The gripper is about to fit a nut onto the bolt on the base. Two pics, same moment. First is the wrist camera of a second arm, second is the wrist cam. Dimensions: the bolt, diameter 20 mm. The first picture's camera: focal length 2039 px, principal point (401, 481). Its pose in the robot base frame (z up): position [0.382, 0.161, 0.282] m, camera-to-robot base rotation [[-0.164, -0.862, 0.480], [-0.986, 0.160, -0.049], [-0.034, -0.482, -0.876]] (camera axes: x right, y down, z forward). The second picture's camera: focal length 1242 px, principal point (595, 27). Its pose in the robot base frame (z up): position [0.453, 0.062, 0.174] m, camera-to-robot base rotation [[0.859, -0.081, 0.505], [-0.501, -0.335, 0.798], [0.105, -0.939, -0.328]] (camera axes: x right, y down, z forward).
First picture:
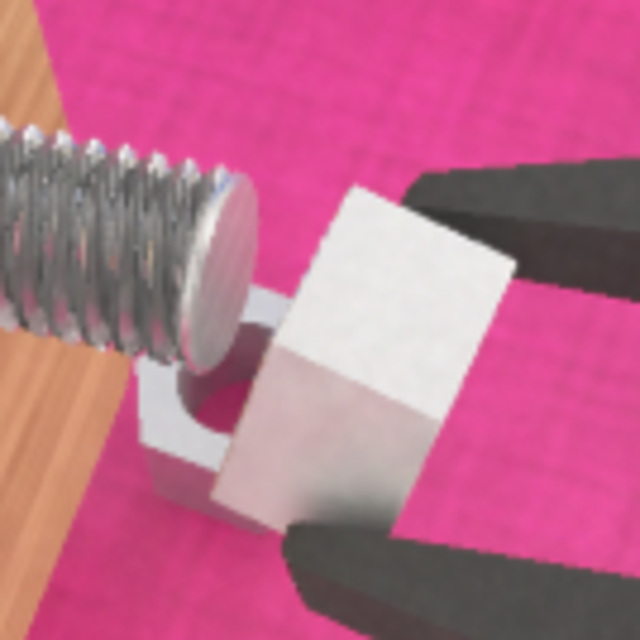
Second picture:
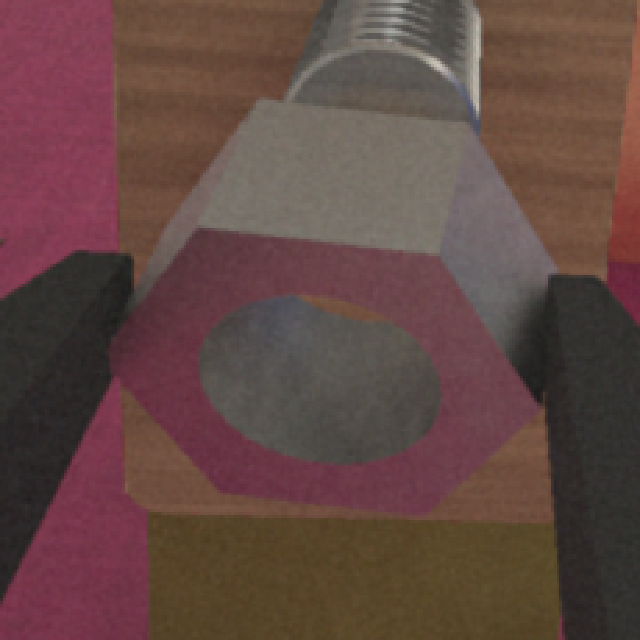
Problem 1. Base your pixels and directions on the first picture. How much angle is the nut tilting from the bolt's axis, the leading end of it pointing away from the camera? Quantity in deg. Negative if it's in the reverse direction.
-8

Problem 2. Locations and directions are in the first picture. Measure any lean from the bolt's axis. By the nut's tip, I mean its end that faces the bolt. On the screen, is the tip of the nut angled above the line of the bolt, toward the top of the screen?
Yes

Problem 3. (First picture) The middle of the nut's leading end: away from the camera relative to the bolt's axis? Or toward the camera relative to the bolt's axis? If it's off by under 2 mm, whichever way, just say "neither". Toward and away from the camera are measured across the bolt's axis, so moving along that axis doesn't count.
Away

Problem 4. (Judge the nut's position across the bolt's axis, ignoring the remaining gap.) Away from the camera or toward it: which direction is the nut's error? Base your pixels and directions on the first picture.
Away from the camera.

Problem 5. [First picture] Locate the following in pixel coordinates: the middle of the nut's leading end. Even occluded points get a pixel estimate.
(287, 342)

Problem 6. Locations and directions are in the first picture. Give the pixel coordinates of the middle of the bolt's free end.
(228, 275)

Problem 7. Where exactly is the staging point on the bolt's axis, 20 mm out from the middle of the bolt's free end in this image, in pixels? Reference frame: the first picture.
(431, 320)

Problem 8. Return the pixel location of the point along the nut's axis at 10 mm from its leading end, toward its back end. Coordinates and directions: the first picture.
(380, 386)

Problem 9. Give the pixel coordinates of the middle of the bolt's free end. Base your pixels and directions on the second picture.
(379, 137)

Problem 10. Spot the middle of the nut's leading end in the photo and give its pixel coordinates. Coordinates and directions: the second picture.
(363, 244)

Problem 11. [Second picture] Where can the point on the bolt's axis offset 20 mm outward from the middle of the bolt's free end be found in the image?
(359, 240)

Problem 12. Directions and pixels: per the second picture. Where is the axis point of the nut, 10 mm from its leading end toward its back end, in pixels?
(339, 322)

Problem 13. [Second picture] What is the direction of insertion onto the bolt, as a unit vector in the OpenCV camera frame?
[-0.08, -0.34, 0.94]

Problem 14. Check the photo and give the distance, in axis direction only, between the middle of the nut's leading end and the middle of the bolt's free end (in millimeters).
5.4

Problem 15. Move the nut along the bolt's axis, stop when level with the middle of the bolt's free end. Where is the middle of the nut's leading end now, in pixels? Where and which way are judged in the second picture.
(368, 217)

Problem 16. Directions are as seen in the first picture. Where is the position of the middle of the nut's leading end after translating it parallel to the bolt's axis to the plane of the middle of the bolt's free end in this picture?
(235, 331)

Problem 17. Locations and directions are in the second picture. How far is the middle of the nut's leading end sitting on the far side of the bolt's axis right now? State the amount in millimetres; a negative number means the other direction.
8.7

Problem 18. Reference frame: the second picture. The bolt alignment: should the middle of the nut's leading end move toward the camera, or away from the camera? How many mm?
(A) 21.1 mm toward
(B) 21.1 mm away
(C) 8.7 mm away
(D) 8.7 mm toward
D
